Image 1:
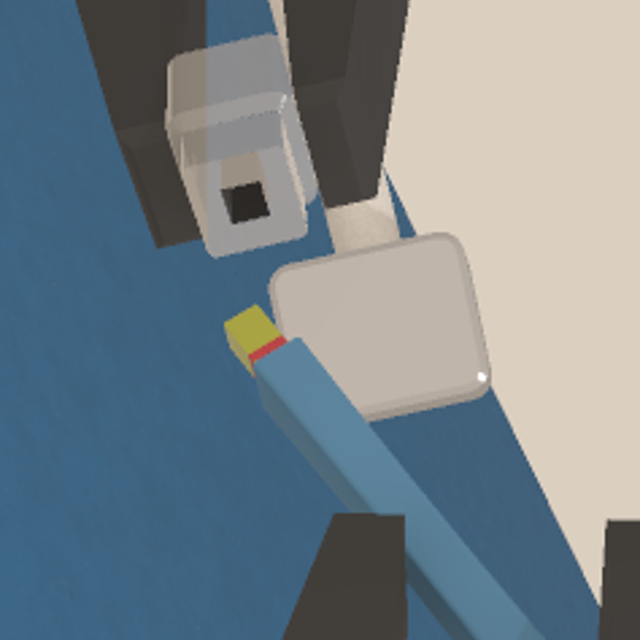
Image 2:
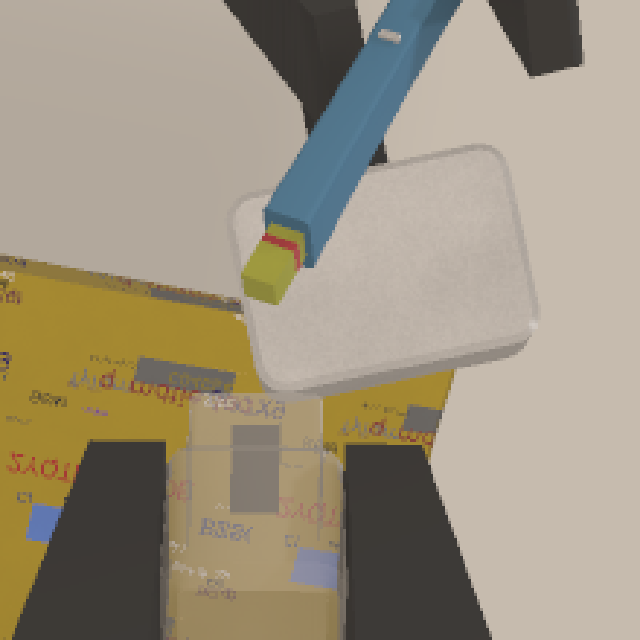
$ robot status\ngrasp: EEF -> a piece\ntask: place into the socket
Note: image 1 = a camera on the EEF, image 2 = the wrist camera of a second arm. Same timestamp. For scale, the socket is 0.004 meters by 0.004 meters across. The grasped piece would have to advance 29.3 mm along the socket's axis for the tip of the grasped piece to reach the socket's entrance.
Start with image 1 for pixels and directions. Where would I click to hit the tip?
(242, 324)
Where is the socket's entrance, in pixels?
(245, 203)
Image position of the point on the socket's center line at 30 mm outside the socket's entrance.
(254, 368)
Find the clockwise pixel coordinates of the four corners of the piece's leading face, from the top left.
(222, 323), (256, 303), (261, 326), (228, 346)
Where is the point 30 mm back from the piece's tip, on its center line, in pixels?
(432, 559)
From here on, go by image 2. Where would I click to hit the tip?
(259, 290)
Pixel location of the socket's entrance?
(255, 444)
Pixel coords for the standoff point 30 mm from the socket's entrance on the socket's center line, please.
(258, 248)
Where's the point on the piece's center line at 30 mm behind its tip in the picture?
(388, 65)
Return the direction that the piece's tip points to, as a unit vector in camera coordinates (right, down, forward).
[-0.44, 0.81, -0.39]
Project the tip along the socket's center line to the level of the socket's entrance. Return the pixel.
(256, 485)
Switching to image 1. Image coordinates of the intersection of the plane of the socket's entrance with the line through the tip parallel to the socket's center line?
(235, 165)
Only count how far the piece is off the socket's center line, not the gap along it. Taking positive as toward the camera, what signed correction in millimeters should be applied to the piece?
-4.3 mm
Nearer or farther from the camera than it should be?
nearer
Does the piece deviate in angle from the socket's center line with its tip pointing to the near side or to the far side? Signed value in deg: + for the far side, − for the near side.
-17
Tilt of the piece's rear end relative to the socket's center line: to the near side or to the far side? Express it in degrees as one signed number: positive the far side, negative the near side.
17
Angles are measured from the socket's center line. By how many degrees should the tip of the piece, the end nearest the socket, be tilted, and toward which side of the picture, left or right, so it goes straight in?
30° to the right
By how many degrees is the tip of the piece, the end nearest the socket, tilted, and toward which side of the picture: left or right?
30° to the left
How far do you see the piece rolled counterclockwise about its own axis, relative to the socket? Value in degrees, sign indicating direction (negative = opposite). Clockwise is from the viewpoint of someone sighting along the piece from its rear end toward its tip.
-1
